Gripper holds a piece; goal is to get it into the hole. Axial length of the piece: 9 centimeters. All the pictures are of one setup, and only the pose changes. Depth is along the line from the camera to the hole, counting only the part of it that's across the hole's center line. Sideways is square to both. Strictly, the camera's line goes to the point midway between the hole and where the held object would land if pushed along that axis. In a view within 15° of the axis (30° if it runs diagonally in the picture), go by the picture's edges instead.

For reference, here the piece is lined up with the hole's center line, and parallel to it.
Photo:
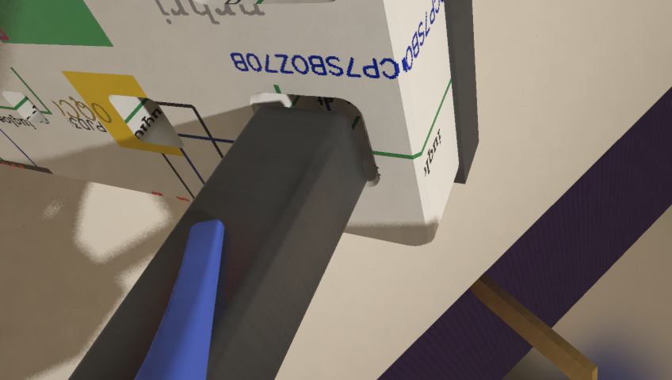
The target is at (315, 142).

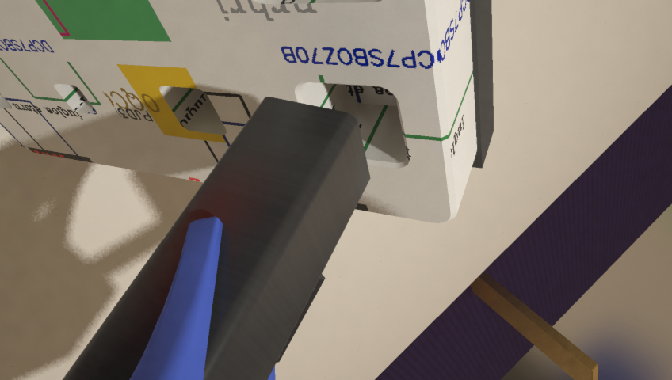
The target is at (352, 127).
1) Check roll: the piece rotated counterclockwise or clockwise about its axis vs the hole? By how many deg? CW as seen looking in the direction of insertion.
clockwise, 5°

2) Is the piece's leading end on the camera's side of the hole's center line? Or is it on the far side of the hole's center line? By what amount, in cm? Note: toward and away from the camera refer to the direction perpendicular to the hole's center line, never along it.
camera's side, 0.94 cm

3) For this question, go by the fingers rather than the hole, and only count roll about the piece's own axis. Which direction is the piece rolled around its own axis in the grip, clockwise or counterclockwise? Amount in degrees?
clockwise, 5°

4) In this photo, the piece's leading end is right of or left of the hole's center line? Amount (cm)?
left, 0.57 cm

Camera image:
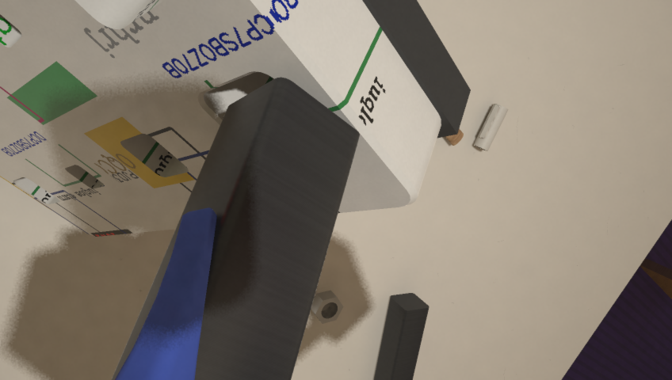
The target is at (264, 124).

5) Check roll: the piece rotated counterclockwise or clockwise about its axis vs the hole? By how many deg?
counterclockwise, 7°

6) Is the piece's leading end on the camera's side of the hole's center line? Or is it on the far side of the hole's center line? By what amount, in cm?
camera's side, 1.21 cm

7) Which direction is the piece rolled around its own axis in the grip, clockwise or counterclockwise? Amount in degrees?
counterclockwise, 30°

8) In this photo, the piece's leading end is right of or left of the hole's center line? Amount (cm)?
right, 0.53 cm

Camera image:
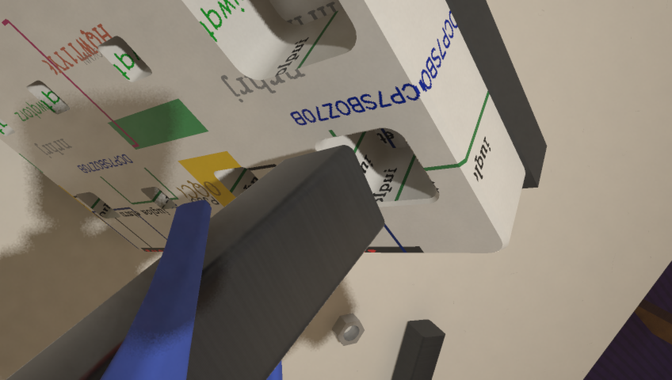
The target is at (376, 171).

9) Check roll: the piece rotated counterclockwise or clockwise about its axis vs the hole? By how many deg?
counterclockwise, 2°

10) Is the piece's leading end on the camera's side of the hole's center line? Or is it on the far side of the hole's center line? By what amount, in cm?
camera's side, 0.21 cm

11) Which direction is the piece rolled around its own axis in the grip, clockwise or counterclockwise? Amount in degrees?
counterclockwise, 22°

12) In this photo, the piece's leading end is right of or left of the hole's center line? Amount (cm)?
left, 0.78 cm

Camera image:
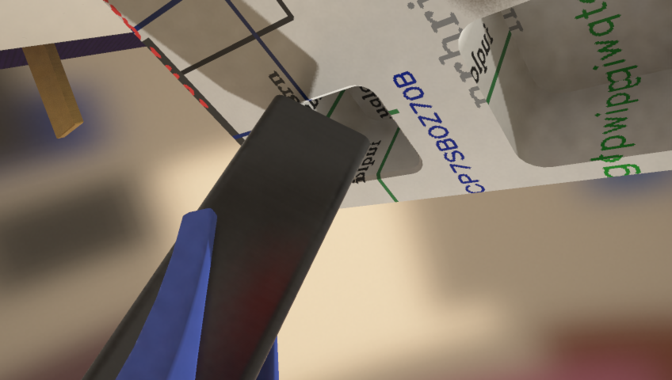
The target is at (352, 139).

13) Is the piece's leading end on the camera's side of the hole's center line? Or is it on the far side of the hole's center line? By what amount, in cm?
camera's side, 0.07 cm

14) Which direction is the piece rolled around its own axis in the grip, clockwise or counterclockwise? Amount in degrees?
clockwise, 30°

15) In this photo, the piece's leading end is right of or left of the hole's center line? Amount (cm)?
left, 0.74 cm

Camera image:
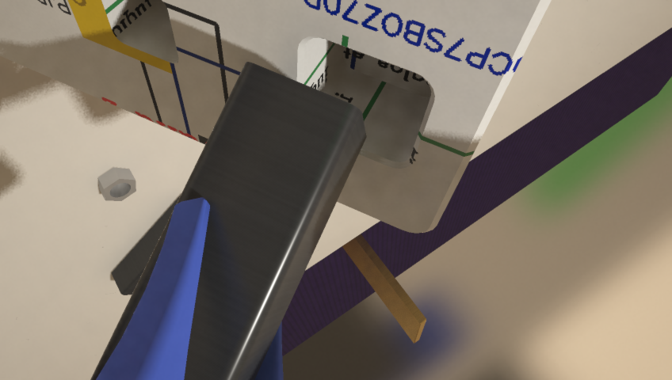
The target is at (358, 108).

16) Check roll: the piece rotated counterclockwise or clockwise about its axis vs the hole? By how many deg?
clockwise, 1°

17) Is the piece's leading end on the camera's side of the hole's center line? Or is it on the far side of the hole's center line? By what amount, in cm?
camera's side, 0.06 cm

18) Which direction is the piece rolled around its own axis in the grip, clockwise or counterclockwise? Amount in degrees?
clockwise, 24°

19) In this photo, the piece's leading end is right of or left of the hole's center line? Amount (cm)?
left, 0.85 cm

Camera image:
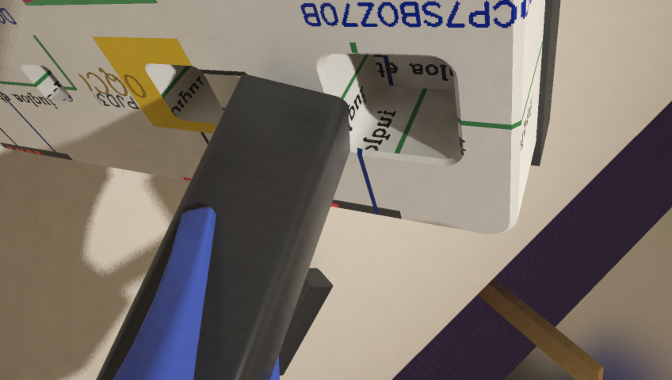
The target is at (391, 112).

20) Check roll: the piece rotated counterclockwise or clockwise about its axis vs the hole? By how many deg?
clockwise, 17°

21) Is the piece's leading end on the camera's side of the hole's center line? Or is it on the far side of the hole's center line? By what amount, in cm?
far side, 1.18 cm

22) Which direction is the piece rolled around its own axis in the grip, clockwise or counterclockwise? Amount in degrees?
clockwise, 16°

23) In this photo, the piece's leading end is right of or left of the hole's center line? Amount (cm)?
left, 1.64 cm

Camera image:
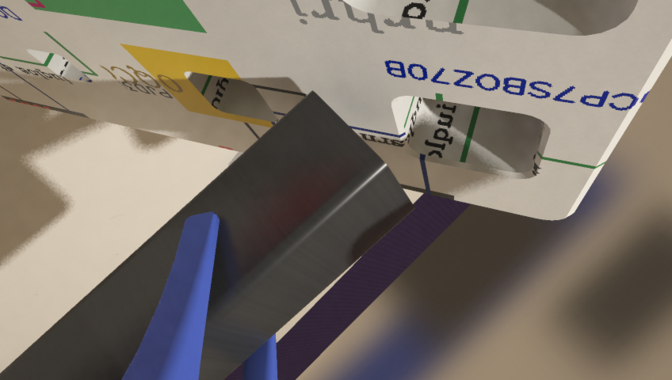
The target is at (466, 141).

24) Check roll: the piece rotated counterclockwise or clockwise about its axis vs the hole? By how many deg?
counterclockwise, 7°

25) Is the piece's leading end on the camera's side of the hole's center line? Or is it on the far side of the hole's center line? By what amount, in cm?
camera's side, 0.22 cm

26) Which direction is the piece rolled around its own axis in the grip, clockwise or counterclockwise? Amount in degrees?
clockwise, 11°

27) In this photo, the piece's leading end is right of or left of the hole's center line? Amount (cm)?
left, 1.80 cm
